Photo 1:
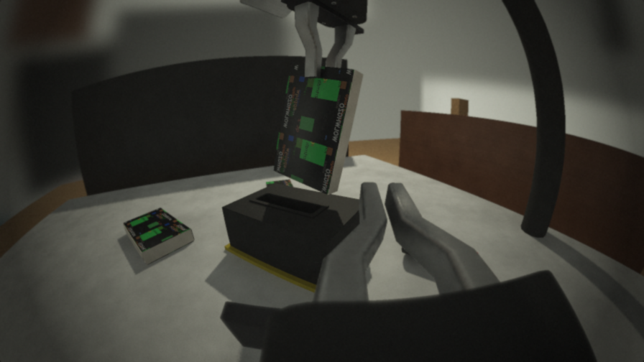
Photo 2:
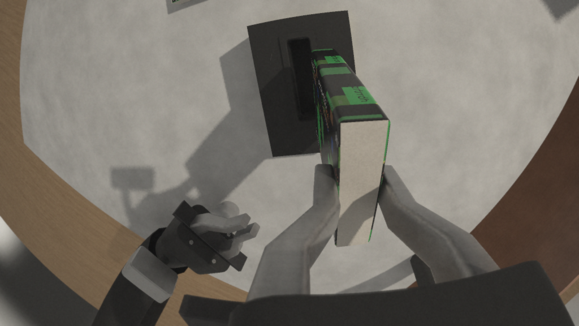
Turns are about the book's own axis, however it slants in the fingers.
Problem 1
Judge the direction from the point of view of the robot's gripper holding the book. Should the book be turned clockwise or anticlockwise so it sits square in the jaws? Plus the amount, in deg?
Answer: clockwise, 6 deg
